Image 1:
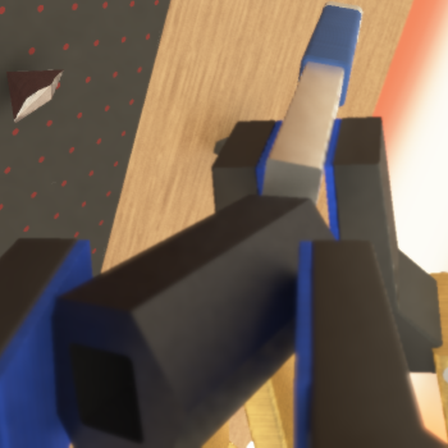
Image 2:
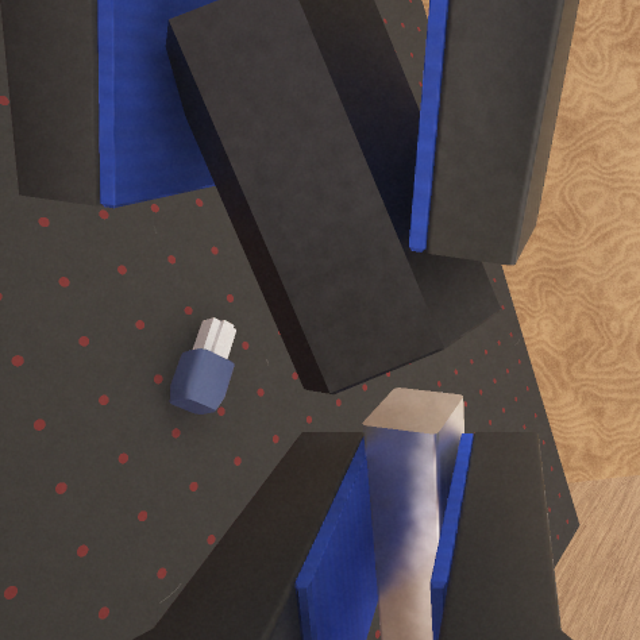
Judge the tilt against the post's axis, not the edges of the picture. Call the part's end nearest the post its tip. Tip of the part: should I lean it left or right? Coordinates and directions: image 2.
Left.

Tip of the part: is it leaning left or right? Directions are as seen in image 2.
Right.

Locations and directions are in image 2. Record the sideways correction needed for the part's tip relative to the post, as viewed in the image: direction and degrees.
Left, 19°

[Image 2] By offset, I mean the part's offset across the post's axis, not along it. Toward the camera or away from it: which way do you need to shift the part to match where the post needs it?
Away

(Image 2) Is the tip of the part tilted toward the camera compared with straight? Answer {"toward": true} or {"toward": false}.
{"toward": true}

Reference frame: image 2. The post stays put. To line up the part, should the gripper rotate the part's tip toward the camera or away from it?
Rotate the tip 16° away from the camera.

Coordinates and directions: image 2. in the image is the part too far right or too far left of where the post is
too far left

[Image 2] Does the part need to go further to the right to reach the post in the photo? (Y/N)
Y
